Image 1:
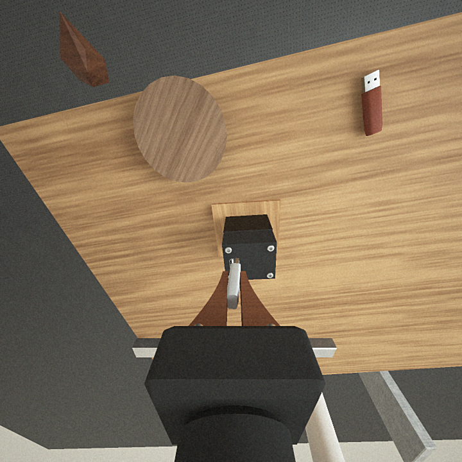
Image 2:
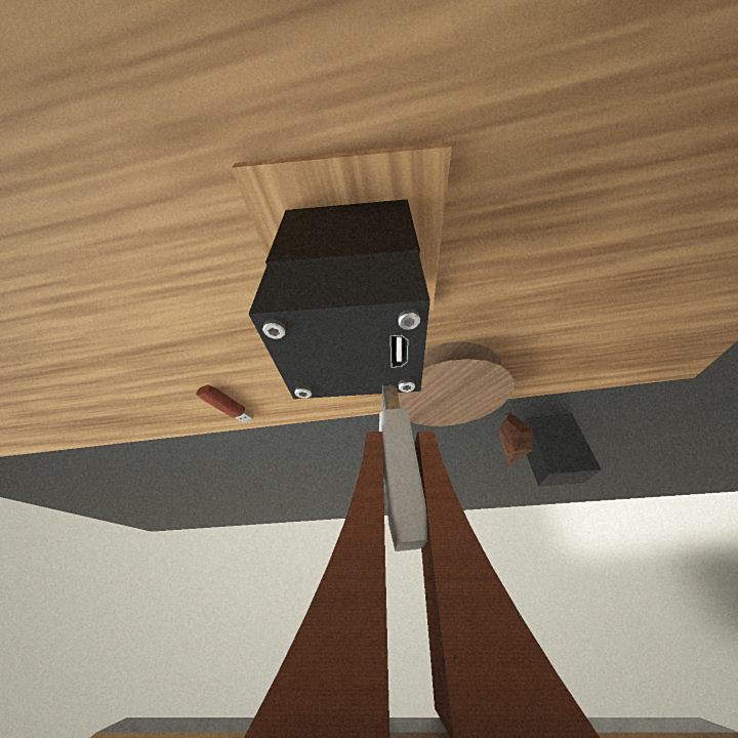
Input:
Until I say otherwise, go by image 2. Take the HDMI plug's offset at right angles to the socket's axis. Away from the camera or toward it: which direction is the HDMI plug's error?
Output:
Away from the camera.
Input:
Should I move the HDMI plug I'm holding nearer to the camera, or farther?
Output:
I should move it nearer.
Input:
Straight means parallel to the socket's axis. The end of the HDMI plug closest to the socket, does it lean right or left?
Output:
It leans left.
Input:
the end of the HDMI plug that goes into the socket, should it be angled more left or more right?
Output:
right
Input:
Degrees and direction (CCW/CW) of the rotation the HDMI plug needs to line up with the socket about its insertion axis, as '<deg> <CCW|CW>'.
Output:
4 CCW
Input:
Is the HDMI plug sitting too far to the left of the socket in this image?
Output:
Yes
